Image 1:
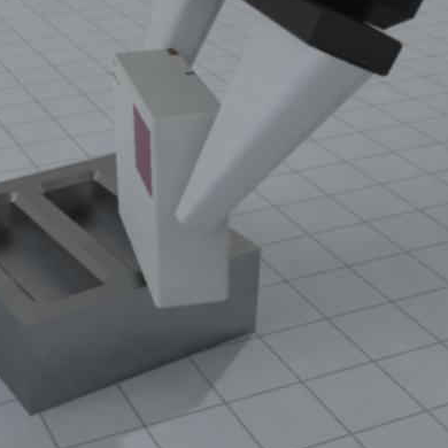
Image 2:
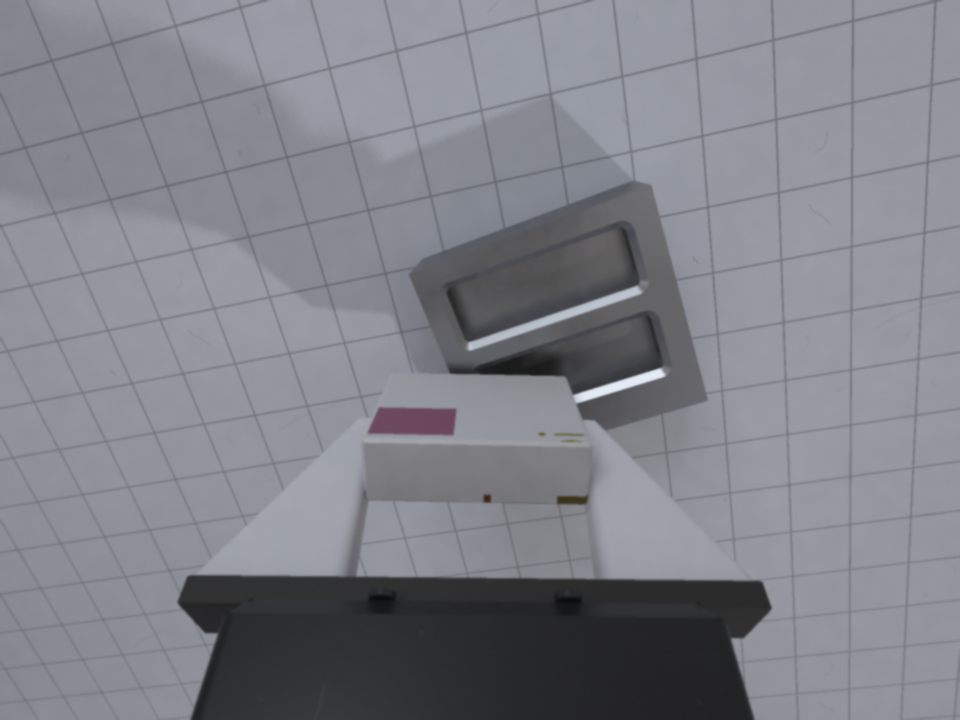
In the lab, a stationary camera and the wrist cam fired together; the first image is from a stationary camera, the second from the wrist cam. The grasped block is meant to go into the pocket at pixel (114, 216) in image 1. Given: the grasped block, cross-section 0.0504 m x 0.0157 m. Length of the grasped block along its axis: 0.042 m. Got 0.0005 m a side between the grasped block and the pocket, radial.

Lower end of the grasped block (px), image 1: (168, 253)
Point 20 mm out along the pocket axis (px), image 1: (113, 144)
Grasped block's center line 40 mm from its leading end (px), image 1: (164, 88)
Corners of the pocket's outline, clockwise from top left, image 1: (40, 186), (93, 172), (198, 249), (139, 268)
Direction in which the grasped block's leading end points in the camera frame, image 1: [0.05, 0.90, 0.44]
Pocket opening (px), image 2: (570, 371)
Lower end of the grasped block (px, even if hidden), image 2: (478, 399)
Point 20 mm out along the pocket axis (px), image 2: (576, 399)
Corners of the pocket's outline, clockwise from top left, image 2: (476, 372), (651, 315), (666, 369), (496, 421)
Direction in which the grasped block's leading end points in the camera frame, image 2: [0.01, -0.33, 0.95]
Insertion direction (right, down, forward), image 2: [0.07, -0.35, 0.94]
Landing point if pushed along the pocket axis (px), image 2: (478, 395)
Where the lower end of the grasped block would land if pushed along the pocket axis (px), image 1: (168, 263)
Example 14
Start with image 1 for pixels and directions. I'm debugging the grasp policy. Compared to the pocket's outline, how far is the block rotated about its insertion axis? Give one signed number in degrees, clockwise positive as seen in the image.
22°
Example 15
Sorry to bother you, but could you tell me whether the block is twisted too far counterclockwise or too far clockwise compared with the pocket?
Clockwise
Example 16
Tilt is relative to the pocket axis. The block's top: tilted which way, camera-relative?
Away from the camera.
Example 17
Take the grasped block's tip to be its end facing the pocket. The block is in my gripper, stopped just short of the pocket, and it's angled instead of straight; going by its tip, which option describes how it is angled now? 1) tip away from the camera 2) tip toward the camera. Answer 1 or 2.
2
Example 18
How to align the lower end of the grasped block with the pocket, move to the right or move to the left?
Left
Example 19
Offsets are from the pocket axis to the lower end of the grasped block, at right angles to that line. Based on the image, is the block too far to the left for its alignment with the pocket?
No
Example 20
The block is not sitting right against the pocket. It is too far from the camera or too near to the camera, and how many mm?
Too near to the camera, by 24.2 mm.
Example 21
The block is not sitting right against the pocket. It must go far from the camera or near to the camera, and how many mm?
Far from the camera, by 24.2 mm.
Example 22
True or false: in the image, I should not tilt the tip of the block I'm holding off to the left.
False
